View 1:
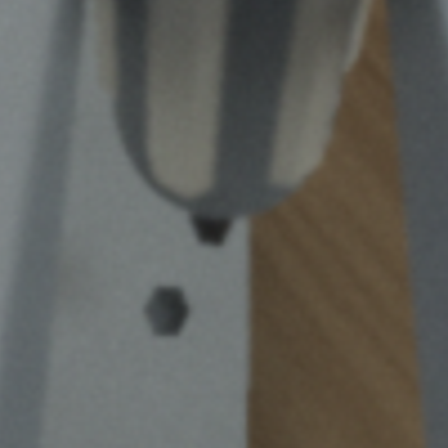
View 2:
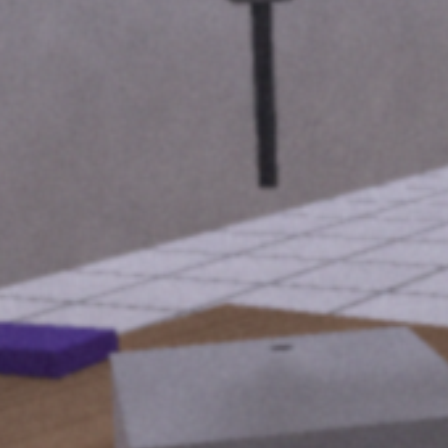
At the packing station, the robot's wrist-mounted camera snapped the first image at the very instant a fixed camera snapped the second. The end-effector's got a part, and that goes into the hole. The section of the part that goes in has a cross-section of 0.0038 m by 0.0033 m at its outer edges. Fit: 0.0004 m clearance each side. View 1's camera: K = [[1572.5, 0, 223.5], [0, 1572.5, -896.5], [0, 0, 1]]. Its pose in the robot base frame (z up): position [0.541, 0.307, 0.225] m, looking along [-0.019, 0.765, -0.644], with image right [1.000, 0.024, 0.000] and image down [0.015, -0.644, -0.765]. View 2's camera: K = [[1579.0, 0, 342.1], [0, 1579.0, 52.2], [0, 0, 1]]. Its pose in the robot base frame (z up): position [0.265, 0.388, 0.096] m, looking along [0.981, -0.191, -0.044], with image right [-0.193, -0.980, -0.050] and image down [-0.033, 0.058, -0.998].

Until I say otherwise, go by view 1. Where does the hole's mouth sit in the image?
(167, 310)
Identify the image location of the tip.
(212, 223)
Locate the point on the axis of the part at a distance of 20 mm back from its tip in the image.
(218, 152)
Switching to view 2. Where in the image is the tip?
(268, 187)
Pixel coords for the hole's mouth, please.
(282, 347)
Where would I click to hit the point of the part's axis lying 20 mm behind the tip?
(263, 73)
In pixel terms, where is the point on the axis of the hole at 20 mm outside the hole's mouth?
(276, 233)
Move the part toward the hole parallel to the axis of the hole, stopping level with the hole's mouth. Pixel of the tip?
(276, 342)
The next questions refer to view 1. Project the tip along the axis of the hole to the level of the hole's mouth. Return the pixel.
(213, 308)
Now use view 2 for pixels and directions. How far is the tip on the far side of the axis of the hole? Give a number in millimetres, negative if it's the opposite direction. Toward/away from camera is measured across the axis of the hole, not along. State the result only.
4.5
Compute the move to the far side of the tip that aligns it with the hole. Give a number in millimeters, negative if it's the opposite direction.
-4.5
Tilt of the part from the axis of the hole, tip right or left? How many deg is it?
0.8° left
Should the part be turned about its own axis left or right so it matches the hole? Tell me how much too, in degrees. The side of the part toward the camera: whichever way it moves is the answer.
Can't tell exactly from this view: somewhere between 6.0° left and 22.0° right. A closer look or another angle would help.
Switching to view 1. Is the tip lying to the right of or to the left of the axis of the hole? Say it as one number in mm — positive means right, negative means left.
4.6
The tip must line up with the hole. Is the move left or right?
Left
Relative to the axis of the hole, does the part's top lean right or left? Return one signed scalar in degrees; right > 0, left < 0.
1.7
